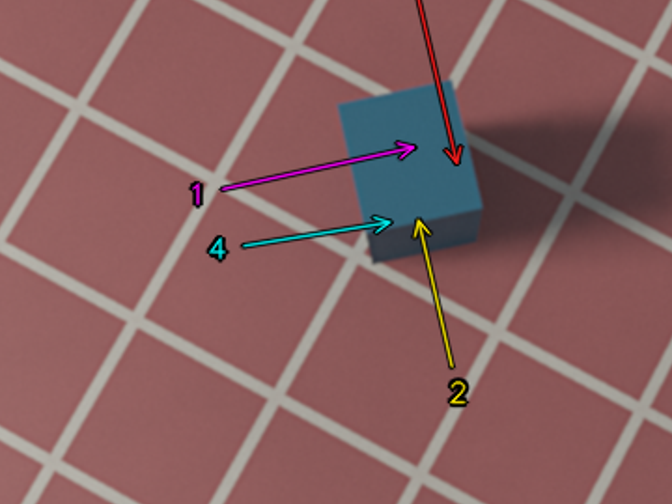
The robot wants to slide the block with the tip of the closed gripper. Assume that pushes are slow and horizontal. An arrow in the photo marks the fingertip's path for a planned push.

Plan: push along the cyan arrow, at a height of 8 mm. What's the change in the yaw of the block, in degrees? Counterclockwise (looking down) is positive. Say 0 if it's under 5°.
27
